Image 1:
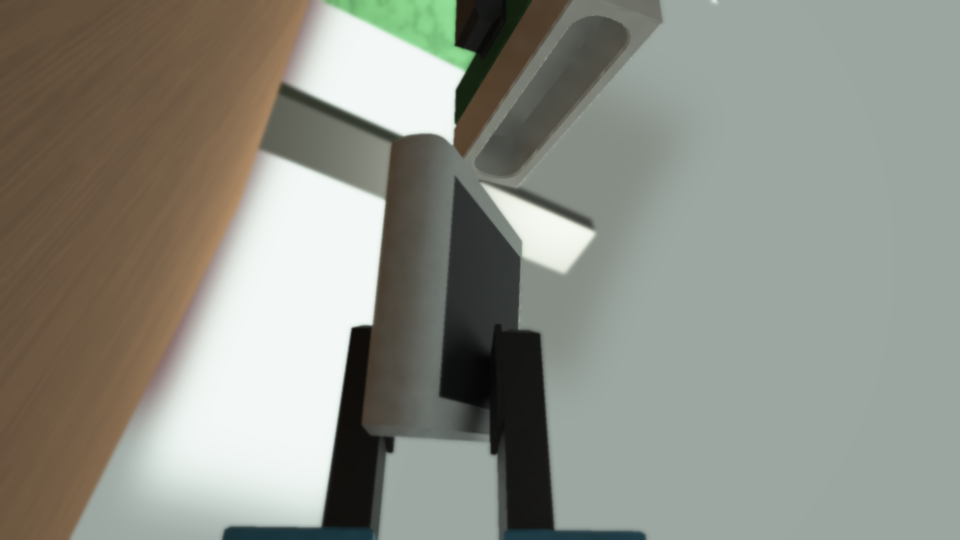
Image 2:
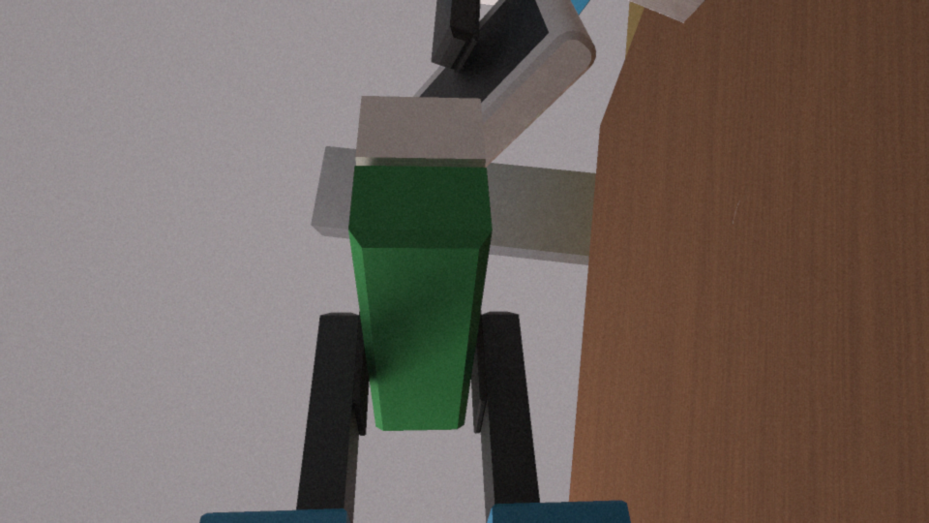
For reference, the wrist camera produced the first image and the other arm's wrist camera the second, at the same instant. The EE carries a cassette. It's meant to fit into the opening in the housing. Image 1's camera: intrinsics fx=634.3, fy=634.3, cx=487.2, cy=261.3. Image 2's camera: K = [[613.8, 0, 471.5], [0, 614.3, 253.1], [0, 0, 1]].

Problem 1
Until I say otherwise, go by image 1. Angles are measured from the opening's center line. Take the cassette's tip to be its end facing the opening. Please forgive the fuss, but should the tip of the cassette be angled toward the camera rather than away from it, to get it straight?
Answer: No

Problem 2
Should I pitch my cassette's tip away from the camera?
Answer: Yes.

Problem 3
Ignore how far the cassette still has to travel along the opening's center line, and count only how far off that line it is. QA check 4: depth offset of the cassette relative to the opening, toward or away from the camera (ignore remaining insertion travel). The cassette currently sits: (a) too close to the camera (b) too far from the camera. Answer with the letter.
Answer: a

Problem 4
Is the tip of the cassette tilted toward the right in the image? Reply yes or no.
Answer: yes

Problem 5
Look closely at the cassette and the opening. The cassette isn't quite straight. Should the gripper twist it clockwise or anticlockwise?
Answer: clockwise

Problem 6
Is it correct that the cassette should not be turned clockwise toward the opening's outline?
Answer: No

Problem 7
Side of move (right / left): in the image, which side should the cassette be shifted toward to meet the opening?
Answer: Right

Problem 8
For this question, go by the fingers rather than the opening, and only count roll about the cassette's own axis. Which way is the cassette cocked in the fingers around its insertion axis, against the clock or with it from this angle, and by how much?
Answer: Against the clock, 20°
